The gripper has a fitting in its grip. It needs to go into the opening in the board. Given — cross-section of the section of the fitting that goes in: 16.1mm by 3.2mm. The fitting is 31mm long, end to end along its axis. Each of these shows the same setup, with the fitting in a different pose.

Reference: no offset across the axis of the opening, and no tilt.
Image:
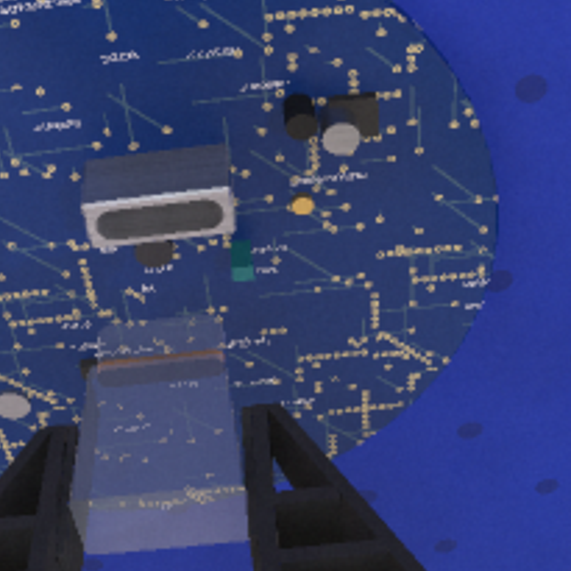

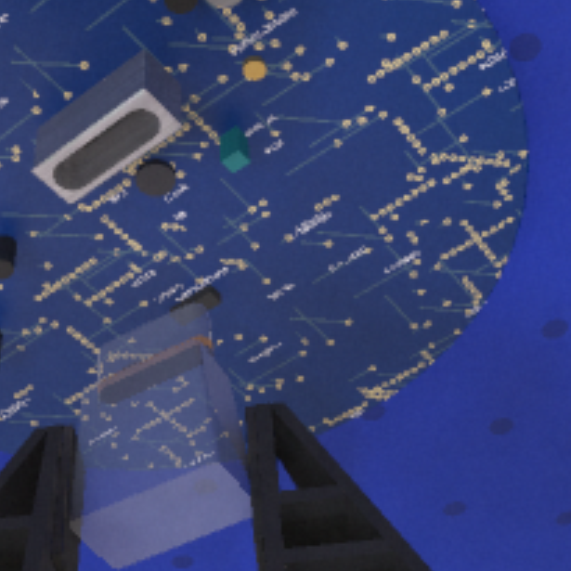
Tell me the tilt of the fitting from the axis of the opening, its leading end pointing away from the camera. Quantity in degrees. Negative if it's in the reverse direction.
+2
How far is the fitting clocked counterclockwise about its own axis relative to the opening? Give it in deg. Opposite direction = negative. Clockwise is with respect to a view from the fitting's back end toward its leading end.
-10
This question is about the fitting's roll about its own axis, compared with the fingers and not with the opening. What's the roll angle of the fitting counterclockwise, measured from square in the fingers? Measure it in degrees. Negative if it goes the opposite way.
+22
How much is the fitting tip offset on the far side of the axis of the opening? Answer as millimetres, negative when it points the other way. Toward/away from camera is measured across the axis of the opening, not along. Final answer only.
+9.7
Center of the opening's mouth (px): [105, 150]
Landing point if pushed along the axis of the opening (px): [152, 206]

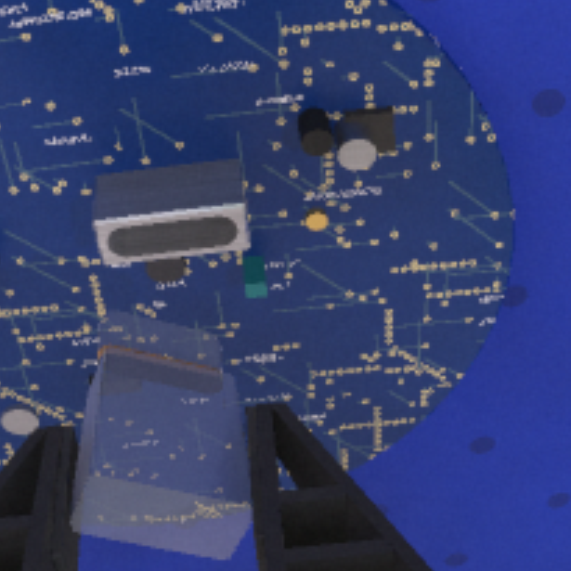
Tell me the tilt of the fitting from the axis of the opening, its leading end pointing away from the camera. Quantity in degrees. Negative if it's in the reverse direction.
+1
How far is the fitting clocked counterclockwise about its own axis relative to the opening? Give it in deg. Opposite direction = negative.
-26
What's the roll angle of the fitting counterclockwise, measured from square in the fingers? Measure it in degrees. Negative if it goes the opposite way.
-26
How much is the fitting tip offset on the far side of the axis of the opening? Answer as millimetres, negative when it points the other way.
+0.3
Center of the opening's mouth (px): [172, 236]
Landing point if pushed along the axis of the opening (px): [159, 238]

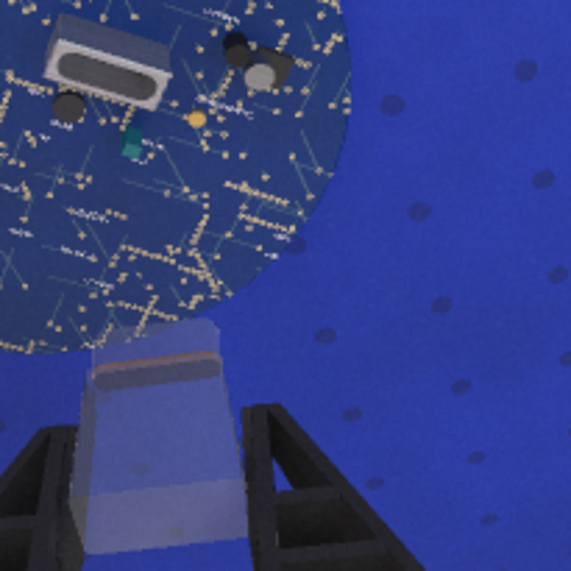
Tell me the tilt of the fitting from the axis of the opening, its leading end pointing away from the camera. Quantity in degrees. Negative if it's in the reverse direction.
0
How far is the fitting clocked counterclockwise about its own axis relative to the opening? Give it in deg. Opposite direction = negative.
+29
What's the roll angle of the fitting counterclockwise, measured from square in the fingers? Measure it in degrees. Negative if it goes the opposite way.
0
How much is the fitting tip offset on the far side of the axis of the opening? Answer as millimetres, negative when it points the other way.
-1.2
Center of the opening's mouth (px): [107, 76]
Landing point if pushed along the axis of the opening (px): [147, 70]

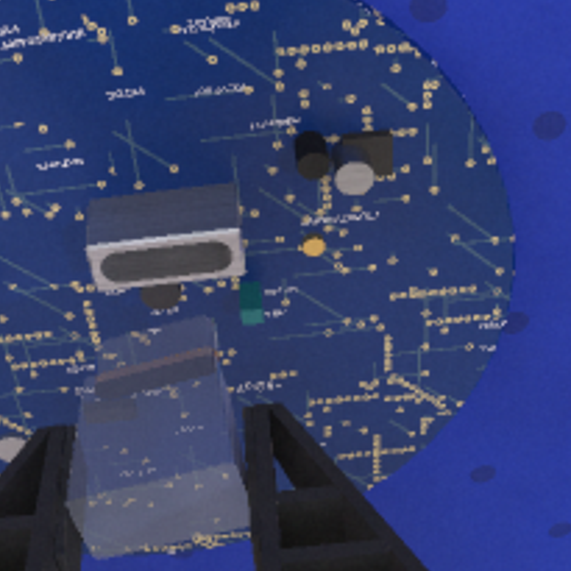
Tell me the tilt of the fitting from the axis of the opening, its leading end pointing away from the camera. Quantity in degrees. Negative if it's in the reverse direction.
+4
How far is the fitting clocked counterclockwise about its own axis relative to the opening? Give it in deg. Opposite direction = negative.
+9
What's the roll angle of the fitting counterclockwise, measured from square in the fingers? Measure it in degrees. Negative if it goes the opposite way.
+9
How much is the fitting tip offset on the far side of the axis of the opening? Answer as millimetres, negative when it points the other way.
+1.2
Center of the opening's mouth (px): [166, 262]
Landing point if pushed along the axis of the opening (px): [155, 268]

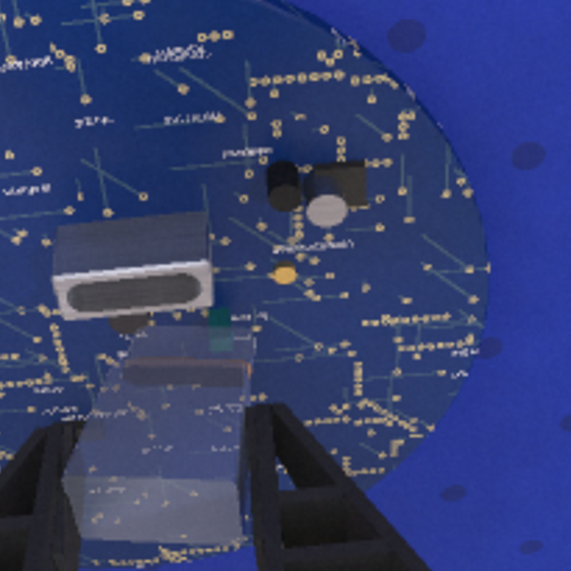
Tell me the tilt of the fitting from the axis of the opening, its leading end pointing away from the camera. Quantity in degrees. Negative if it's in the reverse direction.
+5
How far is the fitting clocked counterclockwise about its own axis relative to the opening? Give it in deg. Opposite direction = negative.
+1
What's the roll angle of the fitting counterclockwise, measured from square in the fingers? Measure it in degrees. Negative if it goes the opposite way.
-1
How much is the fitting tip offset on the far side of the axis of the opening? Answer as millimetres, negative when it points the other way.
-0.7
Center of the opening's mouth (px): [133, 293]
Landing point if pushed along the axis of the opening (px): [193, 288]

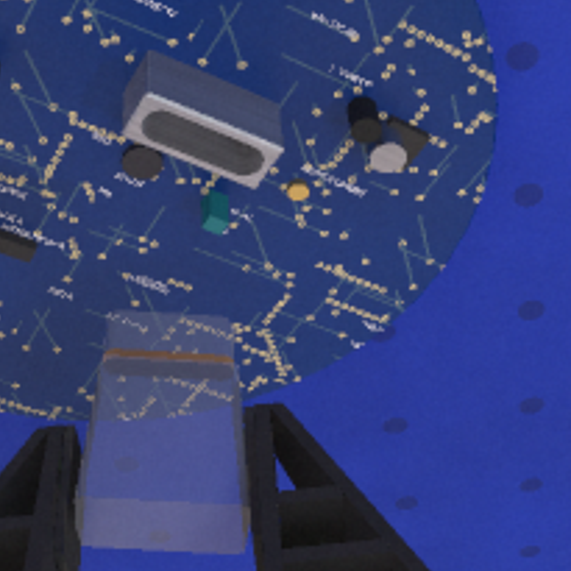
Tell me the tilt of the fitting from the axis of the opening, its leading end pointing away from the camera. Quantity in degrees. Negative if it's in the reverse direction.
-2
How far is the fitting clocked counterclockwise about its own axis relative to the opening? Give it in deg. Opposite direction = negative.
+23
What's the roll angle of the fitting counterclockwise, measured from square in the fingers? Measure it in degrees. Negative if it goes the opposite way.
-11
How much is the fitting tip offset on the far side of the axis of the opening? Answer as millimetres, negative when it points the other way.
+8.9
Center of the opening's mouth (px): [203, 143]
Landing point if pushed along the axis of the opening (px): [171, 193]

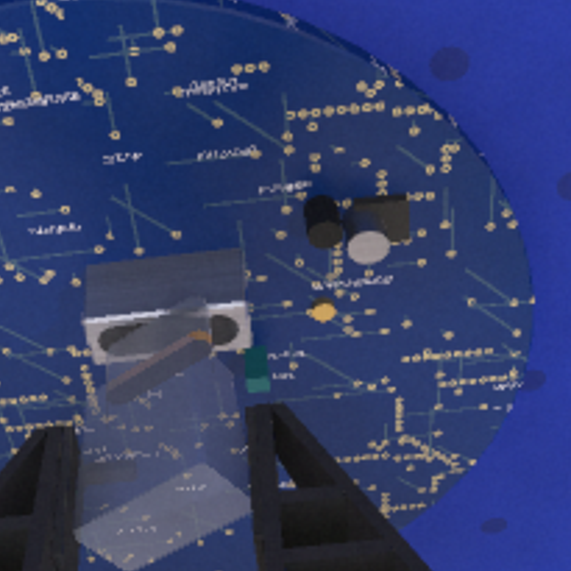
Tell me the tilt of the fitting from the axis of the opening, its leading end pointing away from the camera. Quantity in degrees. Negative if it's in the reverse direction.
0
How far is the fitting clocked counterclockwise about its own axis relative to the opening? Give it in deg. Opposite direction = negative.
+31
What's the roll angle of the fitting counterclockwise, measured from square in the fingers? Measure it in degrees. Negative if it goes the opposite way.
+31
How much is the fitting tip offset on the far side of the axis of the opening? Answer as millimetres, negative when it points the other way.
-1.6
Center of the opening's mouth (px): [168, 335]
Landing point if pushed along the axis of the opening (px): [156, 326]
